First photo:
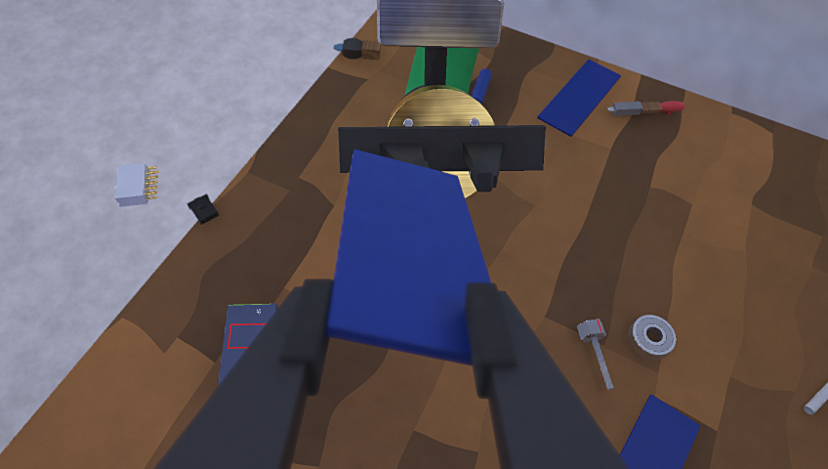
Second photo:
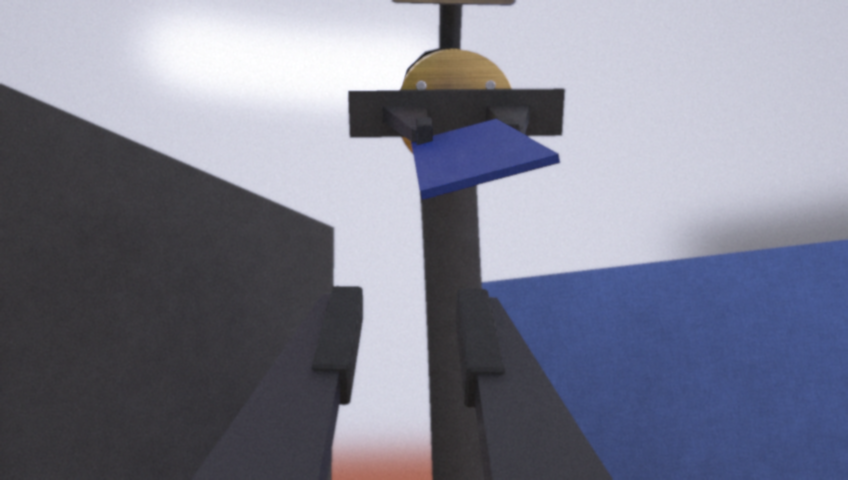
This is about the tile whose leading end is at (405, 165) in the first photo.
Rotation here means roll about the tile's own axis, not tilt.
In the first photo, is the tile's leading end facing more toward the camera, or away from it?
away

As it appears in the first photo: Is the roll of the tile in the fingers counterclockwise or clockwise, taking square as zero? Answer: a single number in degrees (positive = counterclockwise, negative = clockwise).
-14

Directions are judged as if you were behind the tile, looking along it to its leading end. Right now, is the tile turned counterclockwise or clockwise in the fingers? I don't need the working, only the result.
clockwise
